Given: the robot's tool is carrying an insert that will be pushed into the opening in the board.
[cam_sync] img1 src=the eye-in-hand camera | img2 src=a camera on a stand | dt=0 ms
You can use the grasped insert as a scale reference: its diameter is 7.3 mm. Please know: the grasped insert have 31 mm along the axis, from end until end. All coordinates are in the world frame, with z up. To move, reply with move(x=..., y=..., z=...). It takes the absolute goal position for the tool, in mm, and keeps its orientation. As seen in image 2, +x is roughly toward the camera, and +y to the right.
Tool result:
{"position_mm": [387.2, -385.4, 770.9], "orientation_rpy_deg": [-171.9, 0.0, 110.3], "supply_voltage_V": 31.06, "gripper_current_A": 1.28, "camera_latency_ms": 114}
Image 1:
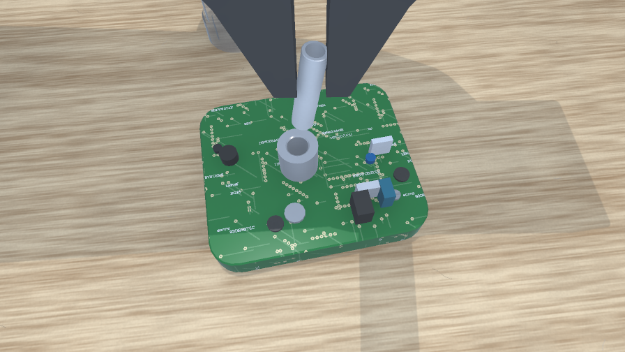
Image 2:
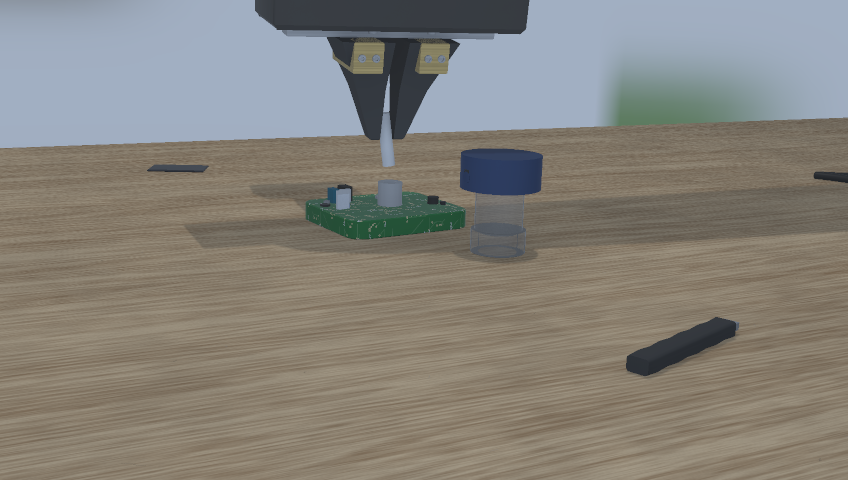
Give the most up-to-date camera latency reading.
114 ms

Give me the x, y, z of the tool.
[387.2, -385.4, 770.9]

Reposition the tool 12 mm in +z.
move(x=387.2, y=-385.4, z=782.9)
